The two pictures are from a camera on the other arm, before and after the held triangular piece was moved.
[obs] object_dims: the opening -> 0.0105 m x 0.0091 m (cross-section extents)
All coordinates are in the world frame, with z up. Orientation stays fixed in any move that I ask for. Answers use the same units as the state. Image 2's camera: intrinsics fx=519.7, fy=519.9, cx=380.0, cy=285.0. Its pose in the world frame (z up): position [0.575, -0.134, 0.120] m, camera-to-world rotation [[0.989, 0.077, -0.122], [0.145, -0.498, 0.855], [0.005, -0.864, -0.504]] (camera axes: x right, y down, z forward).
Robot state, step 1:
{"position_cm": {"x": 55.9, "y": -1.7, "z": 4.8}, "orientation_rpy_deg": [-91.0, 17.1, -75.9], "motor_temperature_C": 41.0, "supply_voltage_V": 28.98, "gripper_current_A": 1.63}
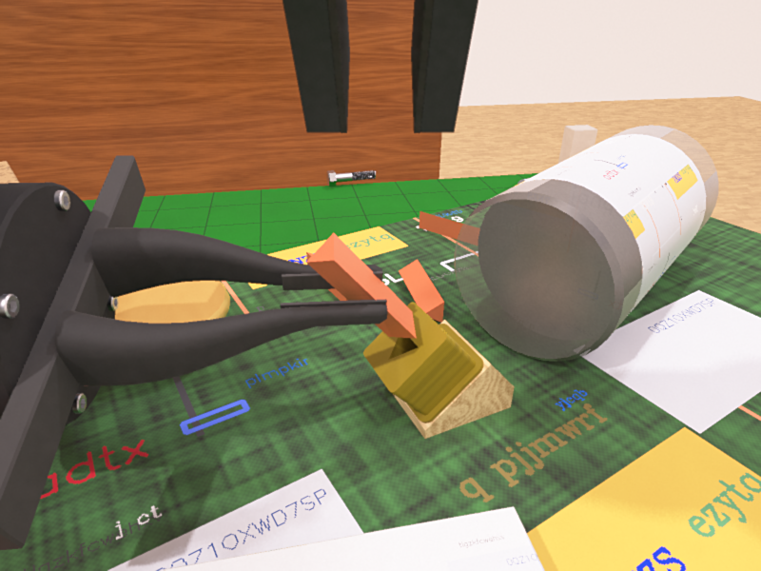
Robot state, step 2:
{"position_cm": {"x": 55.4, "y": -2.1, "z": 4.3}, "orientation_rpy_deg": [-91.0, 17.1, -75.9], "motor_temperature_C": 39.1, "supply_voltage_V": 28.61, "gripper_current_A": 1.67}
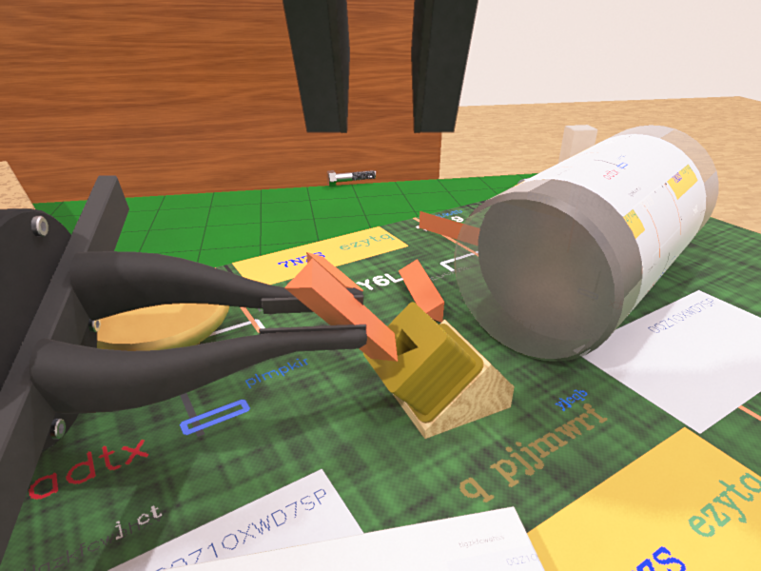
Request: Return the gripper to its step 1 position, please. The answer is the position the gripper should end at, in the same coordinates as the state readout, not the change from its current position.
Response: {"x": 55.9, "y": -1.7, "z": 4.8}
